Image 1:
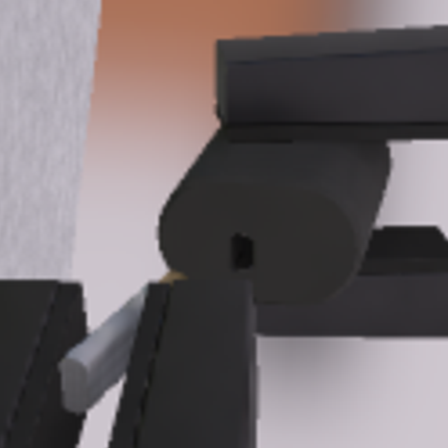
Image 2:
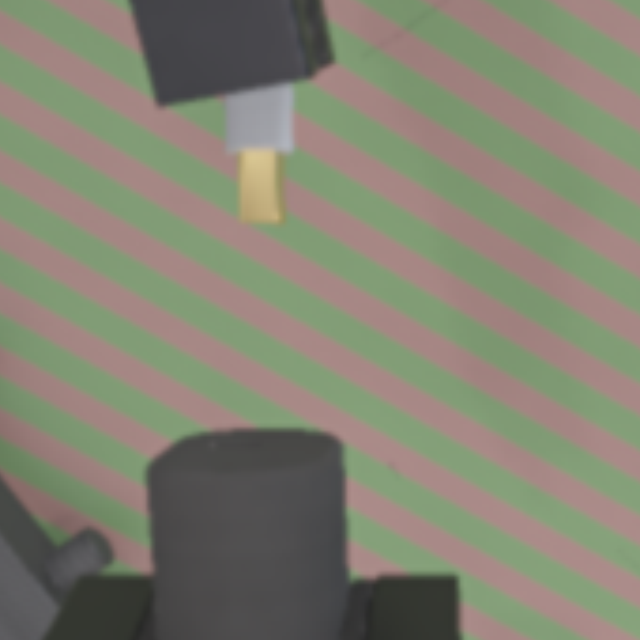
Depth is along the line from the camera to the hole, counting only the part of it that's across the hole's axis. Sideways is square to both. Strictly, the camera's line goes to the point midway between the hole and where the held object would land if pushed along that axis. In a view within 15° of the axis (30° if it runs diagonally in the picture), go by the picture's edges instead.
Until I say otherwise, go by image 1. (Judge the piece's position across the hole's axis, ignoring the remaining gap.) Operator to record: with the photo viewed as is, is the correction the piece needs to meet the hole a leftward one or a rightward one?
Rightward
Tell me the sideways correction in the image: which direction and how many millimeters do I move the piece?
Right, 4.1 mm
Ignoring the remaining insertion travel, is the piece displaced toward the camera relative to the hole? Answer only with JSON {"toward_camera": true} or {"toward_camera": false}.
{"toward_camera": true}
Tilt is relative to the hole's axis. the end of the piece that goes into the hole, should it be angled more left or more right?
left
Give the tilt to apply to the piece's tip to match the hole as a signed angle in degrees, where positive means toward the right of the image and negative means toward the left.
-8°
